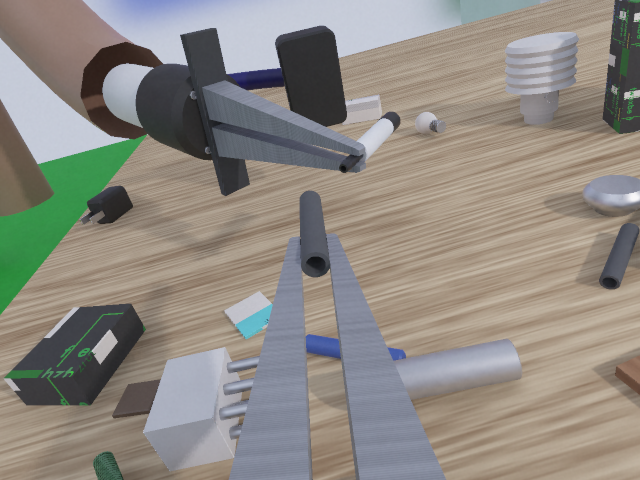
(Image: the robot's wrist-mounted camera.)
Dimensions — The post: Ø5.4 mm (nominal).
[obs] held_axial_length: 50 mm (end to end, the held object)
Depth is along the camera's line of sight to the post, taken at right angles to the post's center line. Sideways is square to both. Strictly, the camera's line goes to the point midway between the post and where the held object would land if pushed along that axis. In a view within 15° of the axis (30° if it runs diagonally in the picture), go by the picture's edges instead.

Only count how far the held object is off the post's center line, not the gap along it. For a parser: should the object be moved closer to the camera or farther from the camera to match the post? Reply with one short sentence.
It should be moved closer to the camera.
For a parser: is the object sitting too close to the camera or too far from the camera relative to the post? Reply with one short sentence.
It is too far from the camera.
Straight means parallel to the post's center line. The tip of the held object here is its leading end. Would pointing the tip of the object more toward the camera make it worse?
No
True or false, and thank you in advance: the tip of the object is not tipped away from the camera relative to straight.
False
